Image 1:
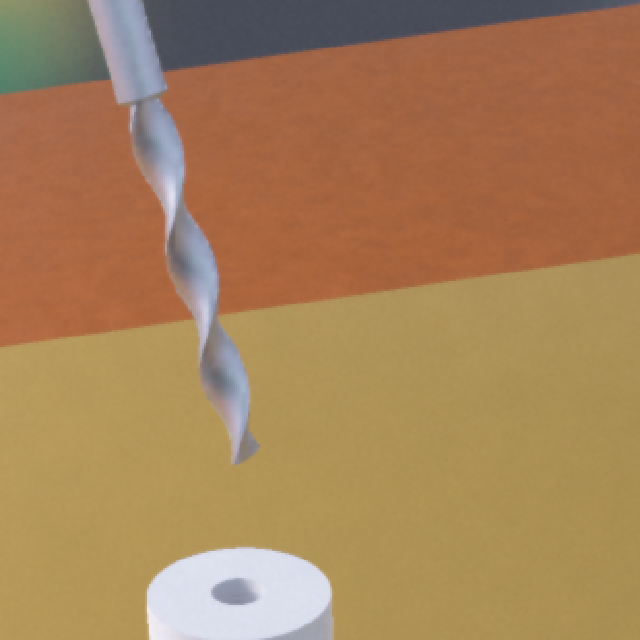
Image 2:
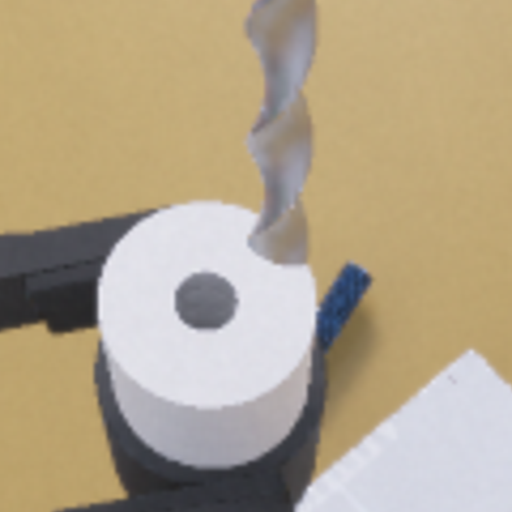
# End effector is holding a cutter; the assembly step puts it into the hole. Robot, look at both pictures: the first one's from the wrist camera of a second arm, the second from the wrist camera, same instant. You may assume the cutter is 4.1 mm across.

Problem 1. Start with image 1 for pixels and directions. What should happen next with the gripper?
Swing the cutter's tail end 12 deg to the right, pivoting on its leading end. Shift the cutter 0.1 cm to the left and 0.5 cm toward the viewer. Then push it straight in.
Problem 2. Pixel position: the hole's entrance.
(238, 591)
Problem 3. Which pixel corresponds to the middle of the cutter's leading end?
(245, 454)
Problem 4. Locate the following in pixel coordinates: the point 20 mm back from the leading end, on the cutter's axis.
(183, 239)
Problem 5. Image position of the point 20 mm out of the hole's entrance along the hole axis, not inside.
(224, 373)
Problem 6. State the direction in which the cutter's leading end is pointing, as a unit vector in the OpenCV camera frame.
[0.28, 0.93, 0.23]
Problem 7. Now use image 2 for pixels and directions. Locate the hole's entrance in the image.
(205, 301)
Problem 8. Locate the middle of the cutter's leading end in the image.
(277, 252)
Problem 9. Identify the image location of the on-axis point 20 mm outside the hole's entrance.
(199, 182)
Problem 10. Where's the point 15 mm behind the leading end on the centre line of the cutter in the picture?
(279, 106)
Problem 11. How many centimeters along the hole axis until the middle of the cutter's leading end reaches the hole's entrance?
1.1 cm
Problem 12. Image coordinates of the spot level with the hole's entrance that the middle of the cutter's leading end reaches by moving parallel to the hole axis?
(274, 311)
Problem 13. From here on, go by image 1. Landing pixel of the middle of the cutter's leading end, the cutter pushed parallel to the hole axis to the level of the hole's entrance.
(251, 564)
